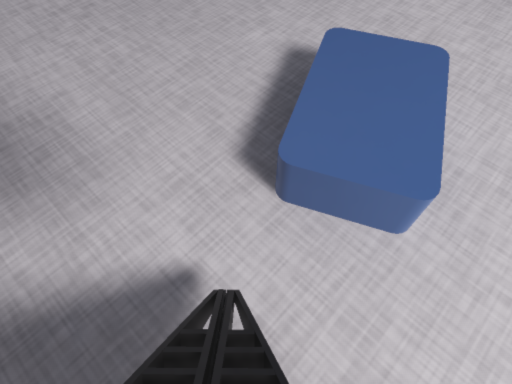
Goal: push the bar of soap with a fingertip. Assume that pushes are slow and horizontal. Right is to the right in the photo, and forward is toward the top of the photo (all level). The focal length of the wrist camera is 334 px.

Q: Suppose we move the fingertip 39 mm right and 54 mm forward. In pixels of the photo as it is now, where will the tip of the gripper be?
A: (331, 157)

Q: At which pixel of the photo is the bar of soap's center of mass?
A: (364, 119)

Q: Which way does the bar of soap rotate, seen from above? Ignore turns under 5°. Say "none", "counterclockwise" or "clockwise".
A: none

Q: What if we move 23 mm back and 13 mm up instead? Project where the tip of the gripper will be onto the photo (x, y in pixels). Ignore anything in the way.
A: (217, 379)

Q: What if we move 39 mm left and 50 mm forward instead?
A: (132, 166)

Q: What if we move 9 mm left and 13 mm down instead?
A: (202, 306)
